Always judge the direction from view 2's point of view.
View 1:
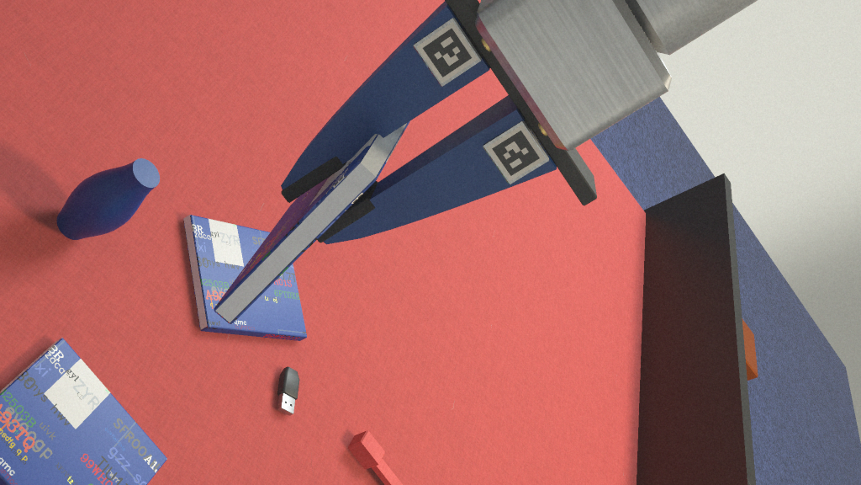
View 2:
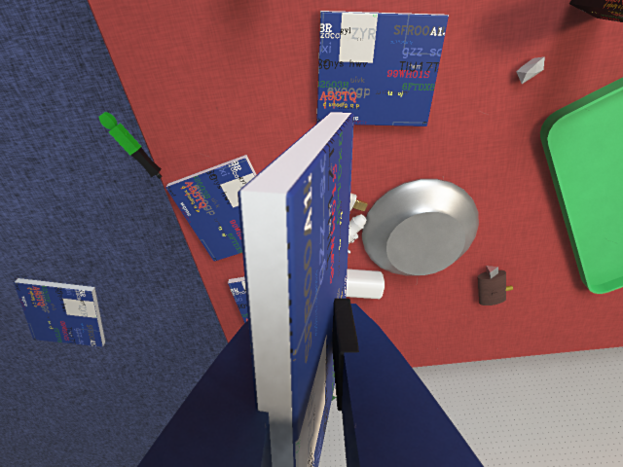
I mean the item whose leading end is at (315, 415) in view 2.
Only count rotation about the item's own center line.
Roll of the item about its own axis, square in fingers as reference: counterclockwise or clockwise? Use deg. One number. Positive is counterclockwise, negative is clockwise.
-12
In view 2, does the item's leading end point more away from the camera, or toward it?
Away
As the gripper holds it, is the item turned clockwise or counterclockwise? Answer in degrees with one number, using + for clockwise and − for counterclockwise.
+12
